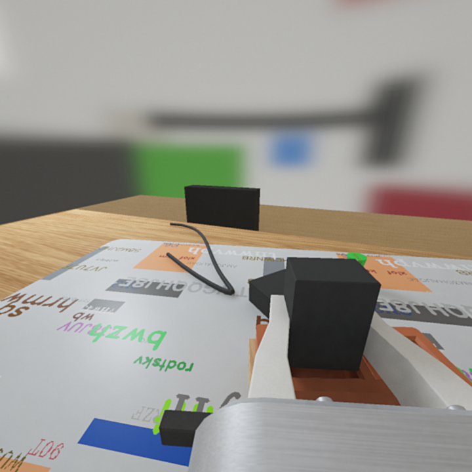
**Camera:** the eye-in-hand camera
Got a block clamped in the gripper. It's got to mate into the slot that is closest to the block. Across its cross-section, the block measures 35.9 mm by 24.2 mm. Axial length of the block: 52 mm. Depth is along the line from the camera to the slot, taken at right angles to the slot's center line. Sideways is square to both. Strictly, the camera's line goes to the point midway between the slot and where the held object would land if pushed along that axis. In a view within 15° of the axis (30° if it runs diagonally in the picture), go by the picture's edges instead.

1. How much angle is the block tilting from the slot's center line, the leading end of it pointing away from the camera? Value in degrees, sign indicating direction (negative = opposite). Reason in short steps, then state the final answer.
If it were straight, the block would be seen about 45° from end-on
It's seen about 45° from end-on
Its top leans 45 - 45 = 0°
Answer: 0

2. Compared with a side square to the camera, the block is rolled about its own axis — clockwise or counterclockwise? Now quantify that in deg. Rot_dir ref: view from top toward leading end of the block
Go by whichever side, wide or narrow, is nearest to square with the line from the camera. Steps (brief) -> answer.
Across its leading end, its midline runs from (283, 348) to (347, 351)
Square to the camera, that would run from (284, 339) to (349, 362)
So it's rolled about 22° counterclockwise
Answer: 22° counterclockwise

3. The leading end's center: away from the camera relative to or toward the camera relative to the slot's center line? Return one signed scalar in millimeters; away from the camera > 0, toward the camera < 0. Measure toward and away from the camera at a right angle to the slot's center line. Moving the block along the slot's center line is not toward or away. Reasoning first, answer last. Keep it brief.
Leading end at (315, 350), slot at (314, 353)
Gap along the axis ≈ 1.3 mm
Pushed straight in, it lands at (314, 351)
Its miss has a component of 1.7 px away from the camera
Scale that way ≈ 1.38 px/mm
Offset = 1.7 / 1.38 = 1.2 mm
Answer: 1.2

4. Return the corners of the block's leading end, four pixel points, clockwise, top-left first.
(281, 333), (339, 335), (356, 370), (286, 367)

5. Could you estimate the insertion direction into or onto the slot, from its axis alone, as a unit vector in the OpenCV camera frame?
[0.00, 0.94, 0.34]

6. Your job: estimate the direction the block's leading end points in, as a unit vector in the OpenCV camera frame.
[0.00, 0.94, 0.34]

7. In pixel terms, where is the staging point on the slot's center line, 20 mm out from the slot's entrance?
(319, 324)
